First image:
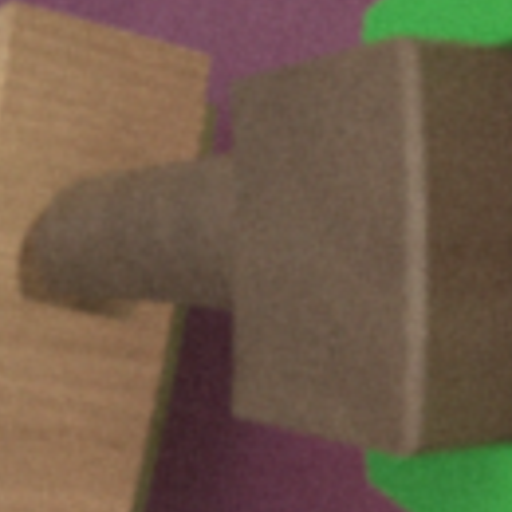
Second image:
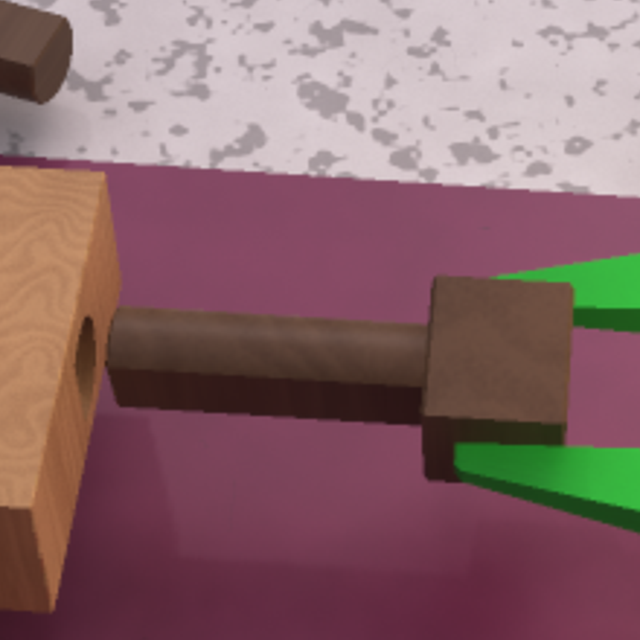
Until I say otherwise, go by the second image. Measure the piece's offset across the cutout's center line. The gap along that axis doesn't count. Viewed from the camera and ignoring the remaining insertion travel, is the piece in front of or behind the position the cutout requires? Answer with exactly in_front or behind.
behind

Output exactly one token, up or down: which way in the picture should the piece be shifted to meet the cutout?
down
